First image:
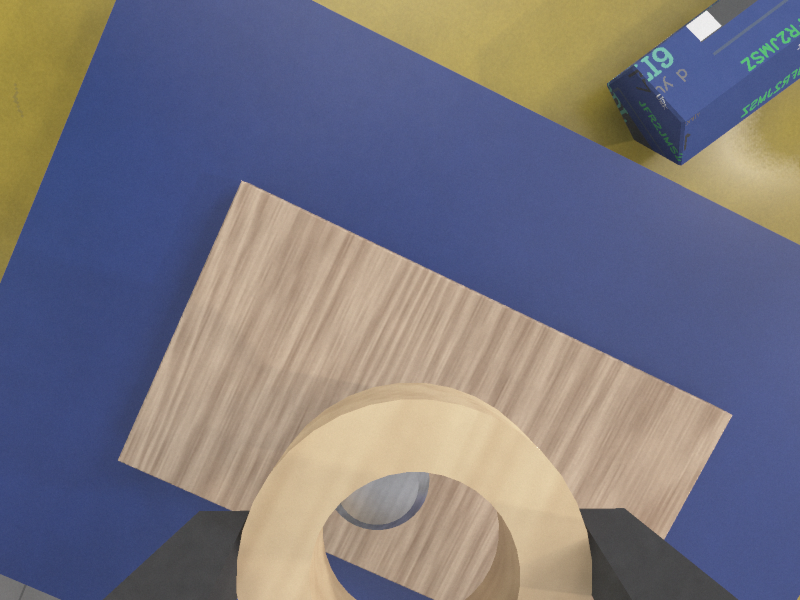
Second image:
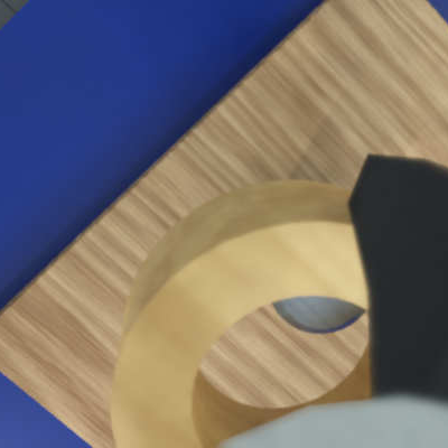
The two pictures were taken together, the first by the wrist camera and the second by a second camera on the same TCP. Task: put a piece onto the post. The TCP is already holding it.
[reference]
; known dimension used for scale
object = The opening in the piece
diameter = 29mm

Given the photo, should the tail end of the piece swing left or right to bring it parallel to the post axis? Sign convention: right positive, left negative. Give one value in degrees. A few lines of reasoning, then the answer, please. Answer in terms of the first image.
Leading end at (411, 530)
10 mm back along its center line: (413, 556)
If it were straight, that would be at (413, 563)
The difference has a component of 0.0 px right
At about 6.74 px/mm, that's 0.0 / 6.74 = 0.0 mm
Its tail end leans asin(0.0 / 10) = 0° that way
=> 0
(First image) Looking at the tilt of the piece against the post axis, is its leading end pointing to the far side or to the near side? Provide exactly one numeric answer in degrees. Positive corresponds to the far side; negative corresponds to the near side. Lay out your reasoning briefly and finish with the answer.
If it were straight, the piece would be seen about 27° from end-on
It's seen about 21° from end-on
Its tail end leans 27 - 21 = 6° to the near side, so its leading end points to the far side
=> 6
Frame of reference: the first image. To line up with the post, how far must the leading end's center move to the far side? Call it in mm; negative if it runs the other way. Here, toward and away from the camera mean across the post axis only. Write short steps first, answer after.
The first image: leading end at (411, 530), post at (377, 485)
The second image: leading end at (283, 327), post at (323, 289)
Let g be the gap along the axis, d the offset away from the first image's camera, and s the offset to the right in the first image
s ≈ 5.6 mm
In the first image it looks 6.9 mm out along the axis: 0.4 g + 0.92 d - 0.06 s = 6.9
In the second image it looks 4.1 mm out along the axis: 0.45 g - 0.5 d + 0.74 s = 4.1
Solving: g = 5.8 mm, d = 5.3 mm
=> -5.3
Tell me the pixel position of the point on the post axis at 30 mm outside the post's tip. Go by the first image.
(372, 584)
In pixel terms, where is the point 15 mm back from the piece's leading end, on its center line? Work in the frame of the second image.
(299, 387)
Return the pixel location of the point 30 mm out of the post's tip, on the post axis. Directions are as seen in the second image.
(351, 402)
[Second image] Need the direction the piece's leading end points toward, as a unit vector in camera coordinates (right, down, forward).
[-0.17, -0.23, 0.96]
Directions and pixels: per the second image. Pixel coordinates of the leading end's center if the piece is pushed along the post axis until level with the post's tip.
(281, 309)
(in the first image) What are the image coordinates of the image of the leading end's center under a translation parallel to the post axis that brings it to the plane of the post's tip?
(410, 514)
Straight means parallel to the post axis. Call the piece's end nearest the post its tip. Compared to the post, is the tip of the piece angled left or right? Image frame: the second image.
Left.
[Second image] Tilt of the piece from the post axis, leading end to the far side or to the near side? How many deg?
near side, 3°
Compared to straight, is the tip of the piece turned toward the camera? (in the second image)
Yes
